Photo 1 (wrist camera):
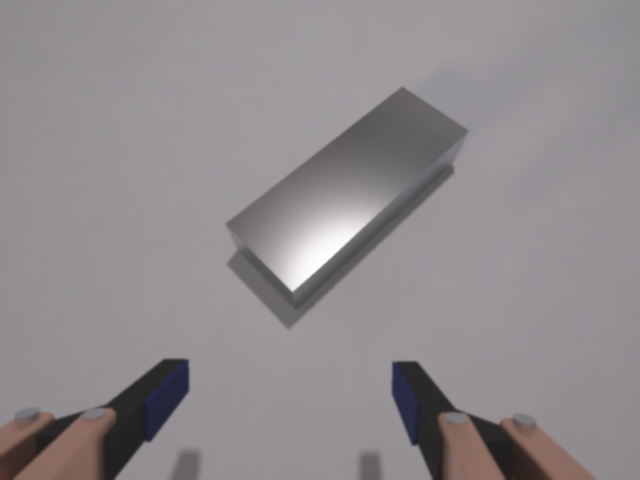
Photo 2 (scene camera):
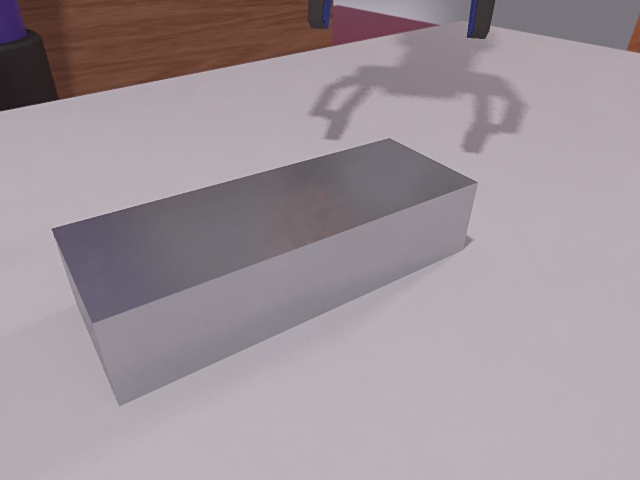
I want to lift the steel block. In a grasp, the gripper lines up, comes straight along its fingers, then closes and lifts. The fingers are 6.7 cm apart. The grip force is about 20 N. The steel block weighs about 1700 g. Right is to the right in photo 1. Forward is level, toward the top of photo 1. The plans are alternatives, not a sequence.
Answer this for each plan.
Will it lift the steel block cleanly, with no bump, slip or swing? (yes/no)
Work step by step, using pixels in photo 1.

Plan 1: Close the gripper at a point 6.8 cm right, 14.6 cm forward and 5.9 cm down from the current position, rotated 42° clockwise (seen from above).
Open fingertips: (370, 119) and (455, 175)
Their height above the table: 1.0 cm
Way in: clear.
The fingers overlap it by 2.7 cm from their tips.
Width at the pads: 5.1 cm
Once gripped, the pads press on it head-on.
Weight: about 1700 g
Center of mass: (353, 190)
That's more twist than the pads can resist.
Answer: no

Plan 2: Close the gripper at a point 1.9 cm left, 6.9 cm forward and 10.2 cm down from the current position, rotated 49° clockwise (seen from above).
Open fingertips: (246, 248) and (309, 323)
Their height above the table: -3.3 cm
Way in: a finger hits the table at (194, 240).
Answer: no
